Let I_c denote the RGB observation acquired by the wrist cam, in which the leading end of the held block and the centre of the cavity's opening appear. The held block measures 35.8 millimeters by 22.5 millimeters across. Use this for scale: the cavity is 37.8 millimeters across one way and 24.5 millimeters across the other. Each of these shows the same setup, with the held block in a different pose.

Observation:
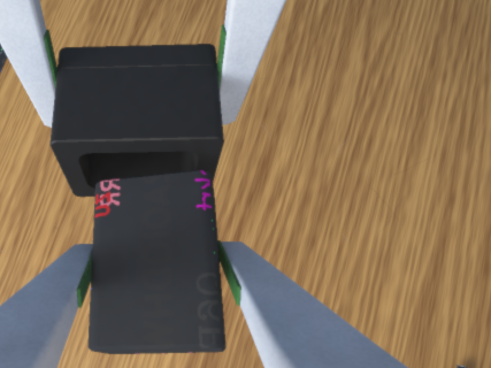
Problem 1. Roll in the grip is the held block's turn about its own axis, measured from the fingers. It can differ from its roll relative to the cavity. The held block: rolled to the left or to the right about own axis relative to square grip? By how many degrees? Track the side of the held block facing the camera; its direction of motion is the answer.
10 deg left
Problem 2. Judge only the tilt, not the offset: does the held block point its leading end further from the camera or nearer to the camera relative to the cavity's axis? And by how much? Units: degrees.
0 deg
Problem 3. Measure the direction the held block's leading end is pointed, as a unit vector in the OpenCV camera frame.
[-0.01, -0.93, 0.36]

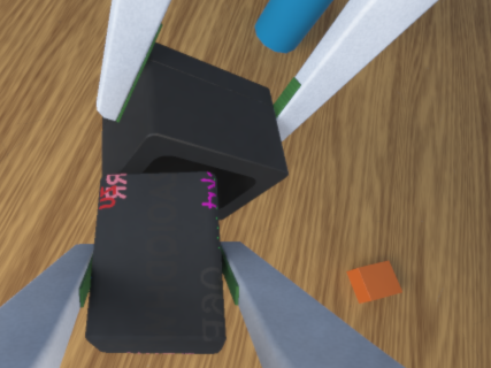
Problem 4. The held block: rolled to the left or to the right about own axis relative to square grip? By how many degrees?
4 deg left
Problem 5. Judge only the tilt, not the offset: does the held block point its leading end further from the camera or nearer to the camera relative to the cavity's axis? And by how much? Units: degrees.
2 deg further
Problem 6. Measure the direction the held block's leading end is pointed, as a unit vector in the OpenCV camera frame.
[0.02, -0.89, 0.45]

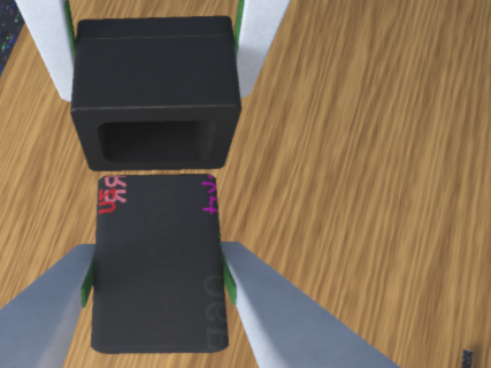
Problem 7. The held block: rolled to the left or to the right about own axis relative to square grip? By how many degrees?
0 deg
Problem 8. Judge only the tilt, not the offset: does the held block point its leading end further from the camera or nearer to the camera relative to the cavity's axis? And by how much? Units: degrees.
0 deg
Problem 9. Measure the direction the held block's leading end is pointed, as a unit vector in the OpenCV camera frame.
[-0.01, -0.93, 0.36]

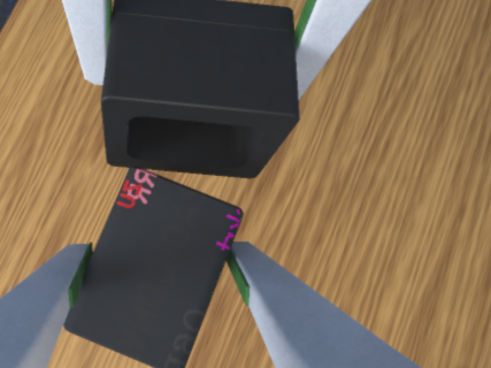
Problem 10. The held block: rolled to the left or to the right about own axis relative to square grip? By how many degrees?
2 deg right
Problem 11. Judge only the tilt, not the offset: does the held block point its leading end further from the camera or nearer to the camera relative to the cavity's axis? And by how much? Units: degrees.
10 deg nearer
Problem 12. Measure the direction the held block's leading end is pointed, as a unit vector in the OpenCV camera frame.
[0.38, -0.92, 0.11]

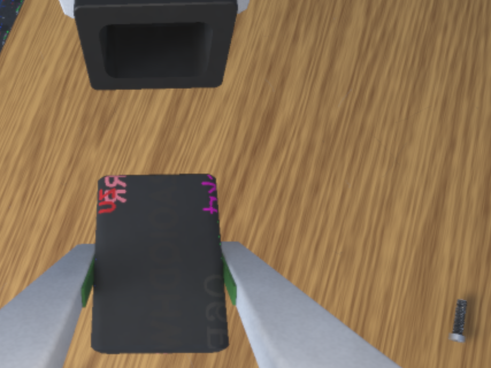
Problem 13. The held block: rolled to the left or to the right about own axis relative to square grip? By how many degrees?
0 deg
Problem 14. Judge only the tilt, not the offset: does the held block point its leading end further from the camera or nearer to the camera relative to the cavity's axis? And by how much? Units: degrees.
0 deg
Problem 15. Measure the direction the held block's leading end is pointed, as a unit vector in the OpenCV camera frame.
[-0.01, -0.93, 0.36]

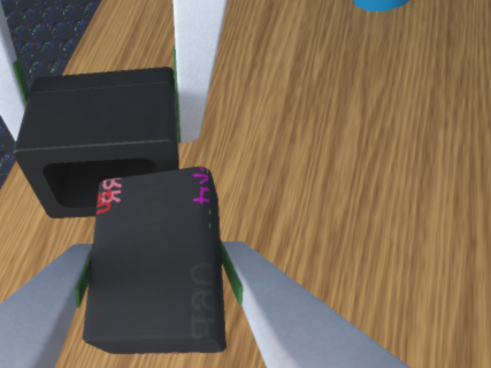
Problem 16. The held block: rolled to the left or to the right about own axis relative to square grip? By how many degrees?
15 deg left
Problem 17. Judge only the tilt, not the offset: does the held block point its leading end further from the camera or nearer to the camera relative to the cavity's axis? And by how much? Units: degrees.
6 deg nearer
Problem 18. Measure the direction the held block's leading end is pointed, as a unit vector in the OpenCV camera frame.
[0.03, -0.89, 0.46]
